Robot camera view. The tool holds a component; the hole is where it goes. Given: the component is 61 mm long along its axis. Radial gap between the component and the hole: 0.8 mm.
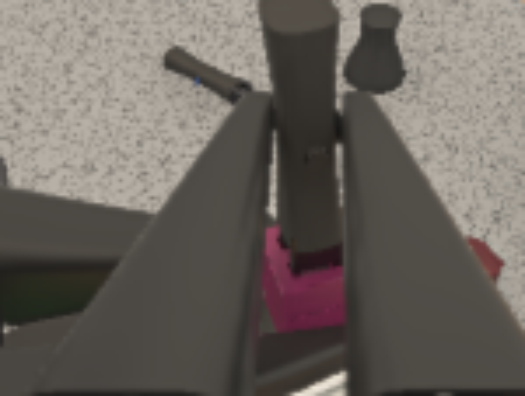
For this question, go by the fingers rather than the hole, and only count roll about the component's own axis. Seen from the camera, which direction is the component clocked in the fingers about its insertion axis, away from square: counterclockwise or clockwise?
counterclockwise
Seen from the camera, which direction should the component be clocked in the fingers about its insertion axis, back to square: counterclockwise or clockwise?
clockwise
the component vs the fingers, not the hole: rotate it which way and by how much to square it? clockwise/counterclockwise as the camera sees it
clockwise, 19°
